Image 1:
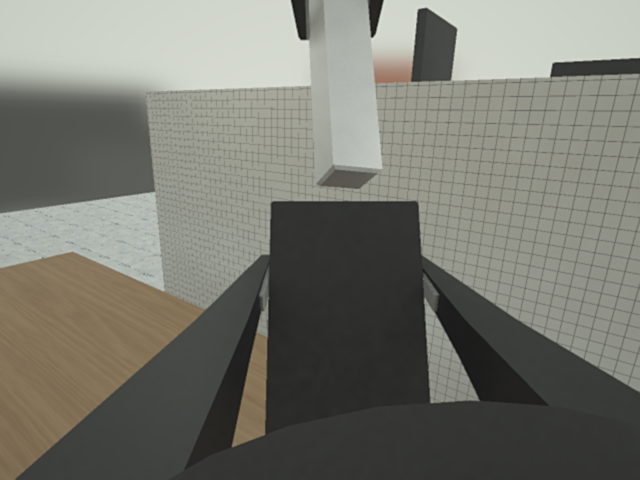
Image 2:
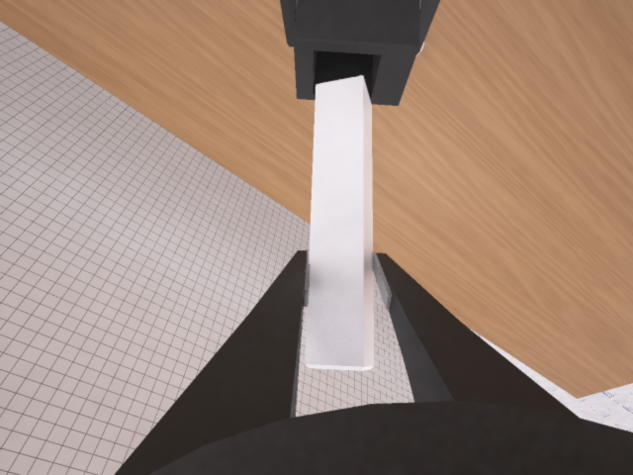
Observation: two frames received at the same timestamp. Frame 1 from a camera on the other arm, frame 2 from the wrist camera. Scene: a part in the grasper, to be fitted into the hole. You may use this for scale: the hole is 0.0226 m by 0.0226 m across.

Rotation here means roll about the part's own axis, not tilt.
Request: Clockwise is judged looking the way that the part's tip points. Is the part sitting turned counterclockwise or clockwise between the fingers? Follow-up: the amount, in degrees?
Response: counterclockwise, 18.3°
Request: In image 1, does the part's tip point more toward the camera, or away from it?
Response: toward
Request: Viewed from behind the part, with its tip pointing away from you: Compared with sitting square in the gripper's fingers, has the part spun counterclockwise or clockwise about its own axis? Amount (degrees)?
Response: counterclockwise, 18.3°
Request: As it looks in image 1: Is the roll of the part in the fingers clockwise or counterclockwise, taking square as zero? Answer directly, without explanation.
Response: clockwise
